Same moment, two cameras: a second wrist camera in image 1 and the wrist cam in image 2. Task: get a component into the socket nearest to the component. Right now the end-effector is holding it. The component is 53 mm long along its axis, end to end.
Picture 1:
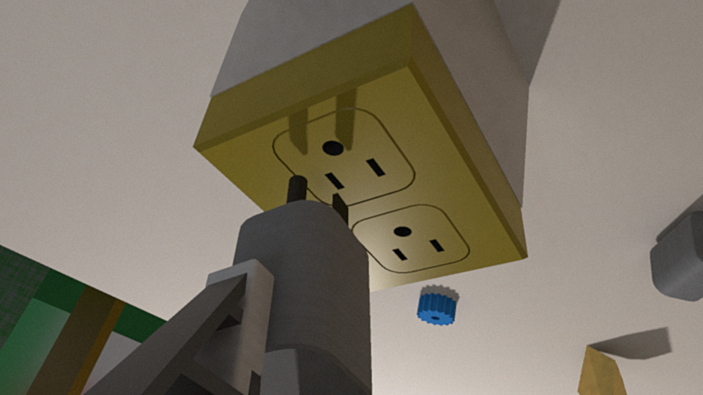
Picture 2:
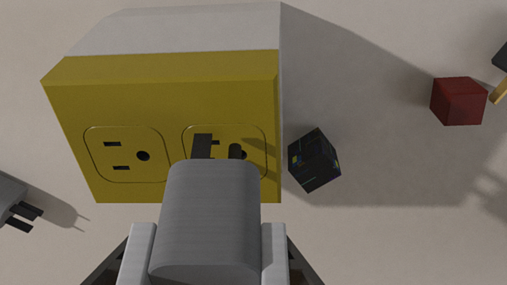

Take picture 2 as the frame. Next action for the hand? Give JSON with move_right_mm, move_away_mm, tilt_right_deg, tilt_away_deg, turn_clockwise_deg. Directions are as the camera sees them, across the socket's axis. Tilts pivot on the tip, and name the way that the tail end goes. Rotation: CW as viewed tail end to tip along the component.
{"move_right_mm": 3.0, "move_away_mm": 9.7, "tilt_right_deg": -5, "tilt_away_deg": -6, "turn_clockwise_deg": -4}
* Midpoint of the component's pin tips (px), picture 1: (310, 195)
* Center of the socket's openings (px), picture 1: (345, 162)
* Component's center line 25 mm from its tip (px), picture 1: (303, 272)
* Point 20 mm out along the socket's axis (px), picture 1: (337, 224)
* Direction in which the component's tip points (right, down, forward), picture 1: [0.00, -0.71, 0.71]
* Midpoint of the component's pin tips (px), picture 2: (219, 146)
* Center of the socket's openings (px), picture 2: (225, 155)
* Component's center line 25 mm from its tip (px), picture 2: (214, 202)
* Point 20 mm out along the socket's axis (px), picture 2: (218, 190)
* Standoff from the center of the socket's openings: 7 mm
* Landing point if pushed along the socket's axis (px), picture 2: (221, 134)
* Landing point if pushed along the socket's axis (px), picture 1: (313, 174)

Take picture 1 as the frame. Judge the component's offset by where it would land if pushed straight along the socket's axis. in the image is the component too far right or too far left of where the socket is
too far left

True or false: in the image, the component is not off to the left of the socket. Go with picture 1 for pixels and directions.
False

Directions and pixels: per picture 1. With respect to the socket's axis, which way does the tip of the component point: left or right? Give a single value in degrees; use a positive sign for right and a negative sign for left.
-4

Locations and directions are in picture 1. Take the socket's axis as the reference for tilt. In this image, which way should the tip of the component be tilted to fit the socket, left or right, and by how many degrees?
Right, 4 degrees

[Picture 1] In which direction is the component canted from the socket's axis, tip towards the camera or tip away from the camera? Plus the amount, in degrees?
7 degrees away
